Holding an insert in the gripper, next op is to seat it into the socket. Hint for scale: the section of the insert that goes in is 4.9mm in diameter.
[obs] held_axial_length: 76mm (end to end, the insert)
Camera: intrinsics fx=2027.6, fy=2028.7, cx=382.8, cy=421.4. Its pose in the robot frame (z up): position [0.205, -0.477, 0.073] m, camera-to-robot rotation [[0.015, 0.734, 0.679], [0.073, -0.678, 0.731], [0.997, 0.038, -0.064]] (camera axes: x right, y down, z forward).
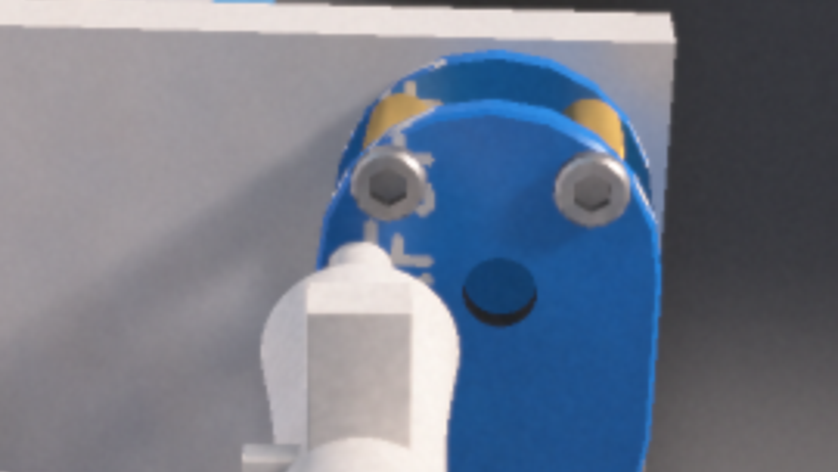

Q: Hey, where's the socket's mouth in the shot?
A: (499, 292)

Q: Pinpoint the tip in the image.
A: (359, 270)

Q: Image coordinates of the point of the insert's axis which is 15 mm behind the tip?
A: (359, 366)

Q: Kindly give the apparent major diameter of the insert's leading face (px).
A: 65

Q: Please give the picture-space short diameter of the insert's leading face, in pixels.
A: 59

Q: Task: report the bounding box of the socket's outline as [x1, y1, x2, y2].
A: [462, 258, 536, 326]

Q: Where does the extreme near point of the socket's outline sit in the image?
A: (505, 258)

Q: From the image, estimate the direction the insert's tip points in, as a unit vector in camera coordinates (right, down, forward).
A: [-0.01, -0.50, 0.87]

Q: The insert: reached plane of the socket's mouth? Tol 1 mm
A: yes

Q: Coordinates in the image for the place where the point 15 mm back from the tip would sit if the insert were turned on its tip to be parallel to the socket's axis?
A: (341, 353)

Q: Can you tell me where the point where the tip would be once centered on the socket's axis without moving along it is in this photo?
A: (499, 294)

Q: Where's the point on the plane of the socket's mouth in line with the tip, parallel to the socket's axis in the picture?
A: (360, 268)

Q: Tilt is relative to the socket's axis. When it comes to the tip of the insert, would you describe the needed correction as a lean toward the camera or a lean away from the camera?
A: Away

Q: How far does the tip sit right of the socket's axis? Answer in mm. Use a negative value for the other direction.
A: -10.5

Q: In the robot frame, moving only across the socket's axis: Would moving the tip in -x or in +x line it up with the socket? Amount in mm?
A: 1.5 mm +x

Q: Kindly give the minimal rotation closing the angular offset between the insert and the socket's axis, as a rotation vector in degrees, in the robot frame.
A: [5, -1, -4]

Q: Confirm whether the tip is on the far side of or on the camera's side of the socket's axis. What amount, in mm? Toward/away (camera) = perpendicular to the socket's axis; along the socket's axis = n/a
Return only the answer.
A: 0.4 mm to the camera's side

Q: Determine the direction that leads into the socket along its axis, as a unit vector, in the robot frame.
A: [0.29, 0.96, 0.00]

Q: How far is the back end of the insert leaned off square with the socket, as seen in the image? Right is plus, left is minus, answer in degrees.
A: 5°

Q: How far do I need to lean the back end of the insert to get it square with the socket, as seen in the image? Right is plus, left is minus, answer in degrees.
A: -5°
